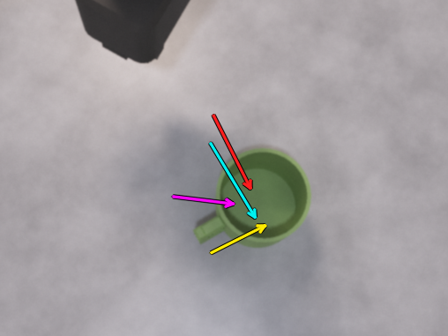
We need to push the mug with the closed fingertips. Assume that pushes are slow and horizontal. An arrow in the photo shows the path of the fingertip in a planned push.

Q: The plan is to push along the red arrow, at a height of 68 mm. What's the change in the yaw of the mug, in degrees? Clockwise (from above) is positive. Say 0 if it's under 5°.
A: 0
